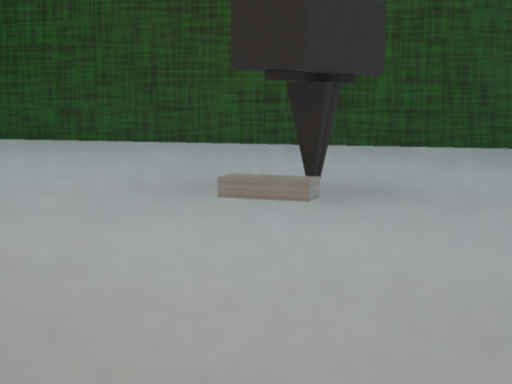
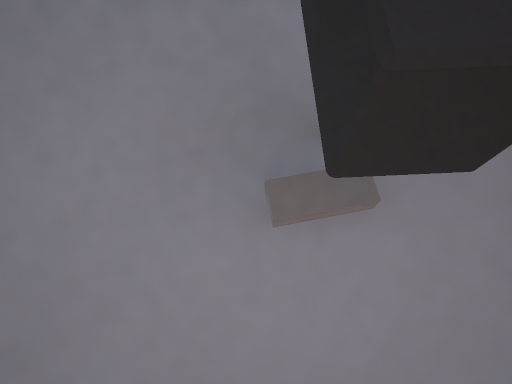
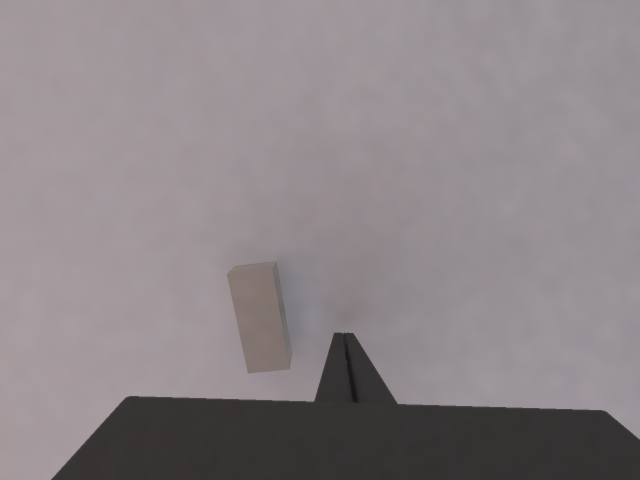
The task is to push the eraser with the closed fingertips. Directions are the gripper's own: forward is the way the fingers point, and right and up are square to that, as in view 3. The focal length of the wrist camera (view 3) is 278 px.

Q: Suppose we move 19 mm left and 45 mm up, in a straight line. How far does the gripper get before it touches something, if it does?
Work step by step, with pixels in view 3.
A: Path of the gripper's tip: [343, 336] to [309, 256]
Height above the table: 7 mm to 7 mm
Nothing is in the way.
Answer: All the way
